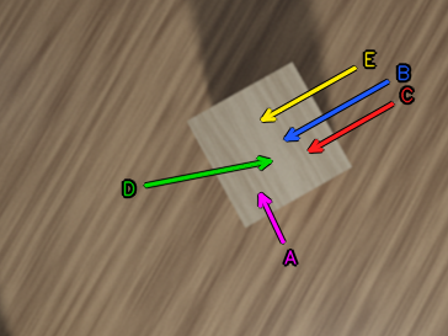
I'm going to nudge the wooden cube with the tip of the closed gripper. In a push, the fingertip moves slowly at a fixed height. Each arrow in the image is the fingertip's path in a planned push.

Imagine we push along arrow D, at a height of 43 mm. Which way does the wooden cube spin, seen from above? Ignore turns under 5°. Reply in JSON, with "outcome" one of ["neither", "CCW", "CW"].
{"outcome": "CCW"}
